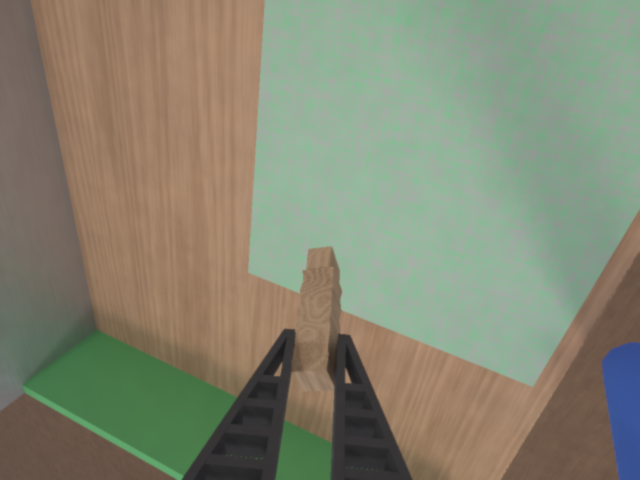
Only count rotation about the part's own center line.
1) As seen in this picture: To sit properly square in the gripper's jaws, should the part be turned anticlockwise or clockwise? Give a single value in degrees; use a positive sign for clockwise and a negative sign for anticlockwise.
17
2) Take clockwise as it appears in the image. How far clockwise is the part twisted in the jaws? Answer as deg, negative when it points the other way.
-17
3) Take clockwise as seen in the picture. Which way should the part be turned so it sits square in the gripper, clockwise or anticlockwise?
Clockwise
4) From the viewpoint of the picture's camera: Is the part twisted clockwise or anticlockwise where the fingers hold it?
Anticlockwise
